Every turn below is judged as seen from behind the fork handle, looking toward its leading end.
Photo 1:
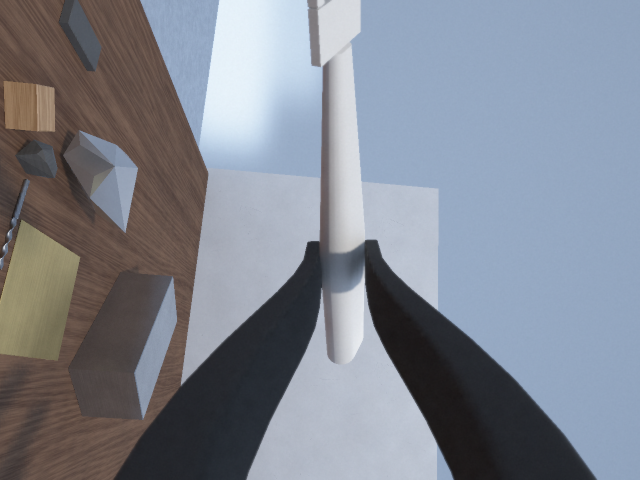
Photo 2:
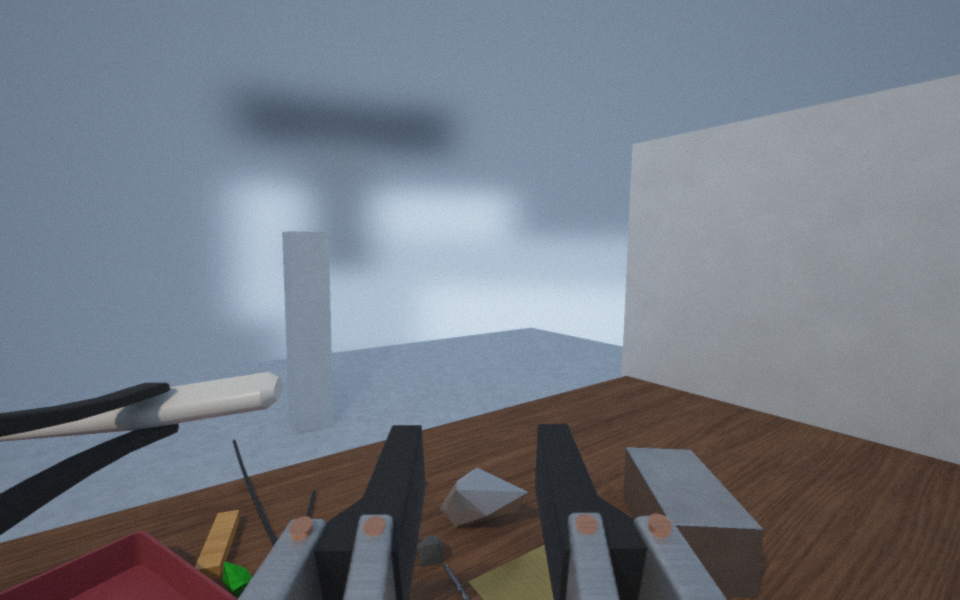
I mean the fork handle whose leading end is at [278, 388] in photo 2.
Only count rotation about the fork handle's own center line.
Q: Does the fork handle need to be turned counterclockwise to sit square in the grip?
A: Yes

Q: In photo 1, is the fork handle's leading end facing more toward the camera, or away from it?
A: Away

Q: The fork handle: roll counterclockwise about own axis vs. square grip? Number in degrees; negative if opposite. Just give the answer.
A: -26
